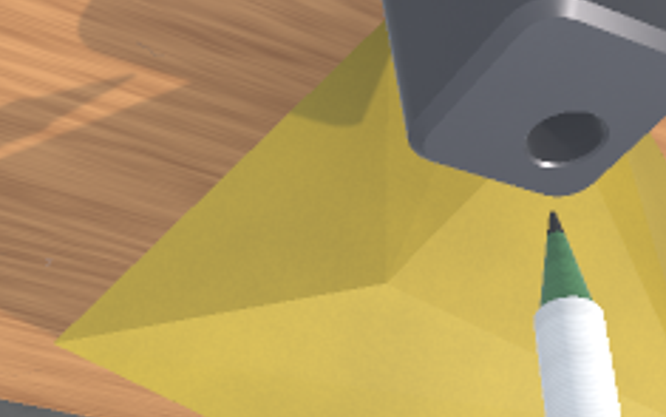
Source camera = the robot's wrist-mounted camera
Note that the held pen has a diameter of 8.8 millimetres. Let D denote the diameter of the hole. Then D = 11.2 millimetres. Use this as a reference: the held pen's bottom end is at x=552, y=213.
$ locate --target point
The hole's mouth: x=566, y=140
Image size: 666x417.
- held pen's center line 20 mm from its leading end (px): x=570, y=329
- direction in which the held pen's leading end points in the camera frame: [0.01, -0.70, 0.71]
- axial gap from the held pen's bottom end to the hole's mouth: 9.6 mm
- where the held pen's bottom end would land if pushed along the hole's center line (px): x=538, y=159
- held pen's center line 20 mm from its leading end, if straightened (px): x=585, y=337

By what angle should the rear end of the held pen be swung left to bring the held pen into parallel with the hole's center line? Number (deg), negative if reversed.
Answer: -5

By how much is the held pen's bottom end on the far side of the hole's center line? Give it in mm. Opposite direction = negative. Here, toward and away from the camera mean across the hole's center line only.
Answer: 2.7

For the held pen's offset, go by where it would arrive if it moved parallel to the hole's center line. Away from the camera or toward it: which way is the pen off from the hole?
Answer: away

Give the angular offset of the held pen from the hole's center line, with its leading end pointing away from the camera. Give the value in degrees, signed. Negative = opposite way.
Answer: 7

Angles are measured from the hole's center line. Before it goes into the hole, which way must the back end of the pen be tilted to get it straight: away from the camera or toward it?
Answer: The back end must be tilted 7° away from the camera.
